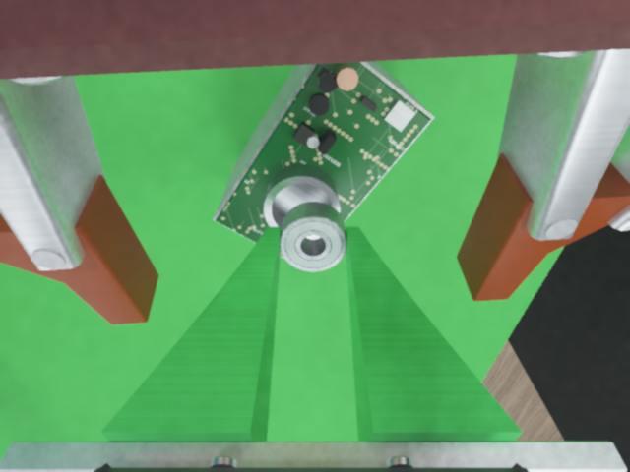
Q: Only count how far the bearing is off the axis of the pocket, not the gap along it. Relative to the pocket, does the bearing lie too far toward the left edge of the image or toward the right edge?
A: It lies too far toward the right edge.
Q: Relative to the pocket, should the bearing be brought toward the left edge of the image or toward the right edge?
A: It should be brought toward the left edge.
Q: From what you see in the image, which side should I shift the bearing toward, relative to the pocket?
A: The left
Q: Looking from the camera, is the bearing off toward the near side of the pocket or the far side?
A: Far side
